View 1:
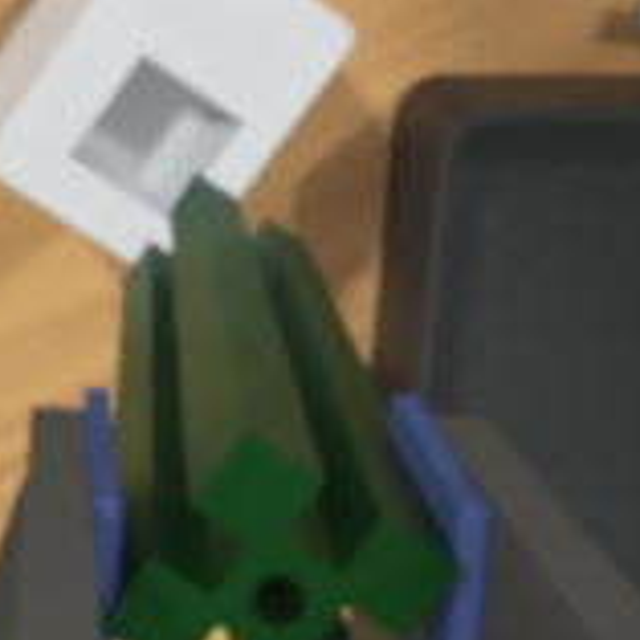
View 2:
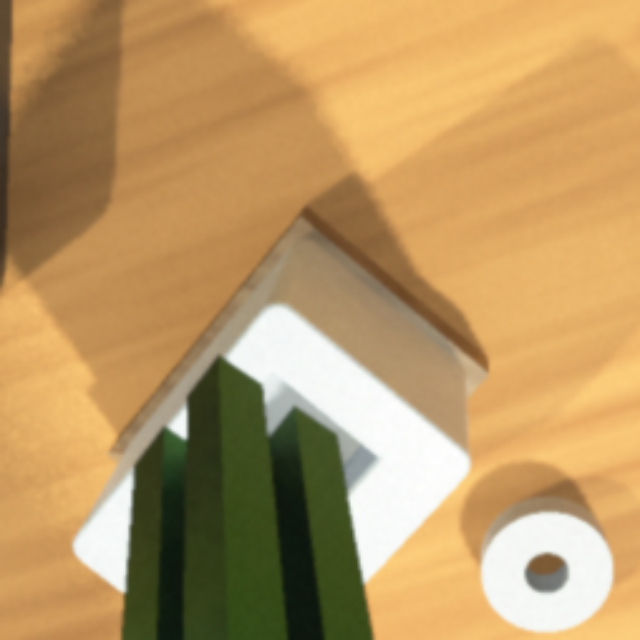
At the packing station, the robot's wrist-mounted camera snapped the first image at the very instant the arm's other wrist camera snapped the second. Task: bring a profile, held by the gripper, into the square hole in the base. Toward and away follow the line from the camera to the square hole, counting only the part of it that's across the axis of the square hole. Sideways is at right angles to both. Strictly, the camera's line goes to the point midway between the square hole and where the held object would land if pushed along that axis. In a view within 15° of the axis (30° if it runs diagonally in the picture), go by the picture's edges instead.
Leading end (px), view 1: (214, 260)
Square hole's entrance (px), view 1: (157, 142)
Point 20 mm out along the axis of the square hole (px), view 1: (176, 175)
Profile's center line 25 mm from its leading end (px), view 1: (221, 300)
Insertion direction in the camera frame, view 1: [-0.08, -0.28, 0.96]
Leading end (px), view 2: (235, 449)
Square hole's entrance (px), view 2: (282, 465)
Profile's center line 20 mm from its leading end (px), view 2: (238, 516)
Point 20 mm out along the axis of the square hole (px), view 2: (269, 509)
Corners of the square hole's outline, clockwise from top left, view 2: (272, 371), (378, 458), (291, 554), (187, 472)
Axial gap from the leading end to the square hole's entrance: 28.3 mm
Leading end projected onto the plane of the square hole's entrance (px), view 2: (256, 392)
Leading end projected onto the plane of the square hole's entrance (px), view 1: (183, 206)

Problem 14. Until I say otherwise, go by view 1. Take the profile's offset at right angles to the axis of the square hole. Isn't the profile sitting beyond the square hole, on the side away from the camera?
Yes

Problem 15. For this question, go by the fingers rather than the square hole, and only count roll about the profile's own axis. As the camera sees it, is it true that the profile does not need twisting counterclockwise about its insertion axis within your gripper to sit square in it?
No

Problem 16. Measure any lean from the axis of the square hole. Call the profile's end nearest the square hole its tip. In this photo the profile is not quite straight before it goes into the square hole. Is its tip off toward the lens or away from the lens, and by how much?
Away from the lens, 9.7°

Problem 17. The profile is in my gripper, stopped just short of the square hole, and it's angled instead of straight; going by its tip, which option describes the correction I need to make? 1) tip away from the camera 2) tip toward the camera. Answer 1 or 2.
2

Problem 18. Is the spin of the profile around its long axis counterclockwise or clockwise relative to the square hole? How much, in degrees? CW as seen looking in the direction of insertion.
2.0° counterclockwise

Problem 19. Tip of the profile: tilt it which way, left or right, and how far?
4.0° to the left

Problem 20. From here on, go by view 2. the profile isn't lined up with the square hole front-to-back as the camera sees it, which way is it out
forward, toward the camera

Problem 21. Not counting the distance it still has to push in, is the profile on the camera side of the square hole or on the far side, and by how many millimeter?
On the camera side, 9.8 mm.

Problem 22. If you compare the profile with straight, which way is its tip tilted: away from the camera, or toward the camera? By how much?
Toward the camera, 4.3 degrees

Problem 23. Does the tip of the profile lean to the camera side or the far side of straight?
It leans to the camera side, by 4.3°.
